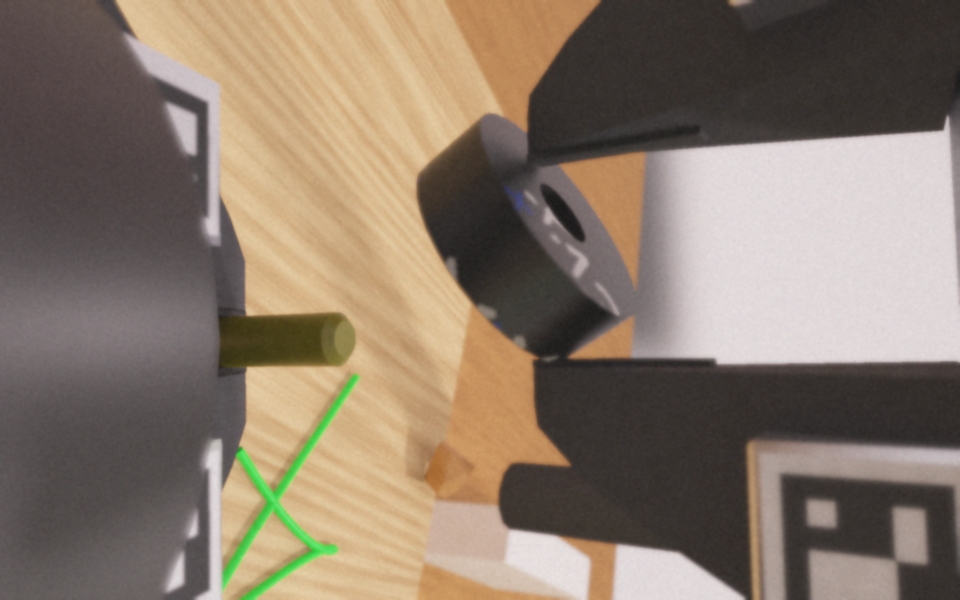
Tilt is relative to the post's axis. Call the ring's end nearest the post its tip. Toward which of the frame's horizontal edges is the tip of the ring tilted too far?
Toward the bottom edge
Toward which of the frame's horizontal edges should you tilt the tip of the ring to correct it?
Toward the top edge
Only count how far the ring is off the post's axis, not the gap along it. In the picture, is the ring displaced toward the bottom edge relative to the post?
No
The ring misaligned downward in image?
No
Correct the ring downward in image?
Yes
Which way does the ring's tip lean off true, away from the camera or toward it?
Away
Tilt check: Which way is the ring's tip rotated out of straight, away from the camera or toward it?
The tip is rotated 3° away from the camera.
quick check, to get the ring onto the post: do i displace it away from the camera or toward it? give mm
toward the camera, 10 mm
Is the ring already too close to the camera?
No
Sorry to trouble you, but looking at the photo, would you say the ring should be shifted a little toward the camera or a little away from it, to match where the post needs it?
toward
